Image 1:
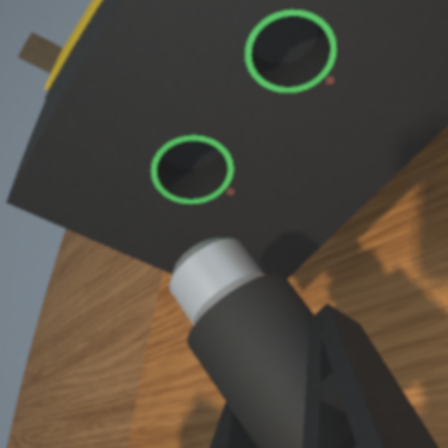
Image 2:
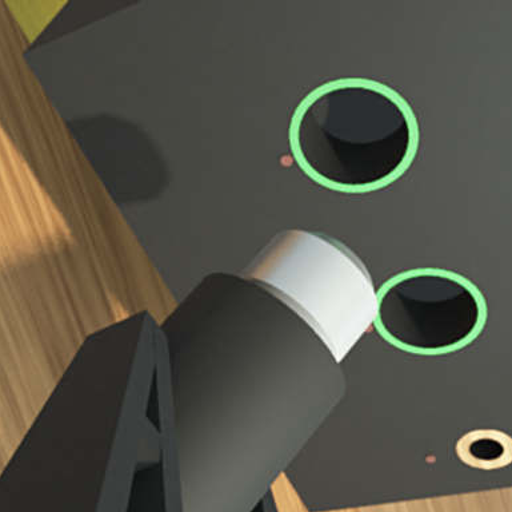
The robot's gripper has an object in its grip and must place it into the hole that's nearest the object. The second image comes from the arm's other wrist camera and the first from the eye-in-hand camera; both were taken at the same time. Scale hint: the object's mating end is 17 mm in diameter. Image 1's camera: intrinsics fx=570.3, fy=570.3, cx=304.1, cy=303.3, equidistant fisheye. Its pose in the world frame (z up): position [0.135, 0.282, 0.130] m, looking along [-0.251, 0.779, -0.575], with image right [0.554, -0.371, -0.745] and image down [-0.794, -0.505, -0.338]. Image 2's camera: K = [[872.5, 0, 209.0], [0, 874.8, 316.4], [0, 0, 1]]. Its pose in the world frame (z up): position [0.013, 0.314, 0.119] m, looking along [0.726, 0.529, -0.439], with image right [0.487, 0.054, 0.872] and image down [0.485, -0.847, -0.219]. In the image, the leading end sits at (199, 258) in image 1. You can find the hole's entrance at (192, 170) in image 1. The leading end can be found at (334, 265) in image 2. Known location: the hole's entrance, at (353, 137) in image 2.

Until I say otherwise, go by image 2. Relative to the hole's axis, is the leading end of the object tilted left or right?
Right
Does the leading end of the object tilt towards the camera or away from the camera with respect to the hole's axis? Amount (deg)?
Towards, 20°
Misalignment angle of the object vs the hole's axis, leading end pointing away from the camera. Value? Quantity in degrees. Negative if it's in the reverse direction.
-20
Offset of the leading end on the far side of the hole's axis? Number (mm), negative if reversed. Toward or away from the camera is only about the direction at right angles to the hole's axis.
1
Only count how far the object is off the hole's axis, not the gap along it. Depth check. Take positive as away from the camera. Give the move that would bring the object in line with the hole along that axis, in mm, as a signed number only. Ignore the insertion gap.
-1
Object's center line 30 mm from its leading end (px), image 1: (285, 378)
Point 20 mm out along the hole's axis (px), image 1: (194, 221)
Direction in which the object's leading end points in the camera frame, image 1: [-0.59, -0.77, 0.25]
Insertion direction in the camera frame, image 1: [-0.17, -0.73, 0.66]
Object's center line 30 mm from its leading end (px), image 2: (190, 432)
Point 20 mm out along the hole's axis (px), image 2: (340, 207)
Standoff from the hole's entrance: 33 mm
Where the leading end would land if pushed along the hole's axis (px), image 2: (354, 142)
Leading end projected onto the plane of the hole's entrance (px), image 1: (194, 168)
